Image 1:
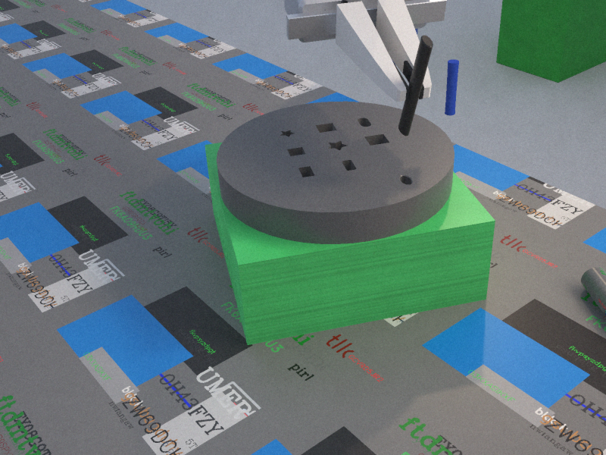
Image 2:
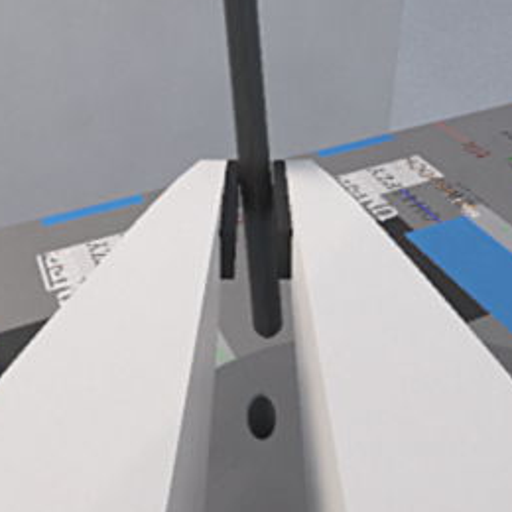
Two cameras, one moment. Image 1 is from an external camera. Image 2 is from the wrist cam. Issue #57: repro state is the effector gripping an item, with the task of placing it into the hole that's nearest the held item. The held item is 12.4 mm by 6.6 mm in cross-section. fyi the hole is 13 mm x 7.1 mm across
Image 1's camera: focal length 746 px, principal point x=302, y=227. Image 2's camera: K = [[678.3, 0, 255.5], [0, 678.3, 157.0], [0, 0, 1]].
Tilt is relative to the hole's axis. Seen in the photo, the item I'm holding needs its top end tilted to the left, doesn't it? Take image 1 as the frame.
Yes

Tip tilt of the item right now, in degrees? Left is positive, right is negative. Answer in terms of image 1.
+10°

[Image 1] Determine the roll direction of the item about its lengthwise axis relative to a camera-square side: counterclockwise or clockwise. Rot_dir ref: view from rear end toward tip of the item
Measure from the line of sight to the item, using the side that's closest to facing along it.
Counterclockwise

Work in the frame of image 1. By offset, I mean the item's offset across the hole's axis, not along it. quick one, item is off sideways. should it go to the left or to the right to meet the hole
to the right

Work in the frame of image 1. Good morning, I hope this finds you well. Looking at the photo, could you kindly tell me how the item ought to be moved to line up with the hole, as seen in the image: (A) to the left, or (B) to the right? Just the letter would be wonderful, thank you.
B

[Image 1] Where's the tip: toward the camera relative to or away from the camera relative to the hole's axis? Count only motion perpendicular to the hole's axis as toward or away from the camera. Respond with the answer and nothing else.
Away

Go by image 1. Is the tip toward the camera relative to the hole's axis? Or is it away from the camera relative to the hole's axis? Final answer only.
Away

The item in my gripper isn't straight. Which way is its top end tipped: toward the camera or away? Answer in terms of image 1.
Toward the camera.

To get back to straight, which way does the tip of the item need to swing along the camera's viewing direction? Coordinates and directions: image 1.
Toward the camera

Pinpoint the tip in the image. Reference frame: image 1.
x=403, y=130

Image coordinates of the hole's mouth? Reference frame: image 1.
x=405, y=179

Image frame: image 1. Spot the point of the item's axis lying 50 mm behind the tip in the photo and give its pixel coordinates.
x=419, y=68

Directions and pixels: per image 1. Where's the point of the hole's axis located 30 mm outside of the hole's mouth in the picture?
x=407, y=140

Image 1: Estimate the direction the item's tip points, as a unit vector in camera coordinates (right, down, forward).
[-0.10, 0.67, 0.74]

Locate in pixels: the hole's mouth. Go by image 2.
x=262, y=415

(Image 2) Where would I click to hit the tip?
x=268, y=325

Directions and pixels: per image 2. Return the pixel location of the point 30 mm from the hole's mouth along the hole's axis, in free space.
x=262, y=326

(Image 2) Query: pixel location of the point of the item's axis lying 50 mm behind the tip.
x=248, y=93

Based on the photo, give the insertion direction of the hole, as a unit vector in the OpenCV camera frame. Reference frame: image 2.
[0.00, 0.86, 0.51]

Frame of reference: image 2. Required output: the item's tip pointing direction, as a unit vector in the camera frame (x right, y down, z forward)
[0.08, 0.97, 0.24]

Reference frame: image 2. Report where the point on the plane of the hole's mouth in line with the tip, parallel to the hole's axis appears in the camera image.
x=266, y=432

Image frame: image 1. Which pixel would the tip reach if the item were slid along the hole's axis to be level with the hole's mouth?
x=402, y=176

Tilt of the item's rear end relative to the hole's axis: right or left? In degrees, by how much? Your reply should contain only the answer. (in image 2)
Left, 5°

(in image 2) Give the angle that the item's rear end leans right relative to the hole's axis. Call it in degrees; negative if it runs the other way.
-5

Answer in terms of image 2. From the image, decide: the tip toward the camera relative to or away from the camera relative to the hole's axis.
Toward

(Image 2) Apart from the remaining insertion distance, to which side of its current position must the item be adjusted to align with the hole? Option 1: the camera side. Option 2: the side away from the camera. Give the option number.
2

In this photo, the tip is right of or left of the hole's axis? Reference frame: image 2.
Right
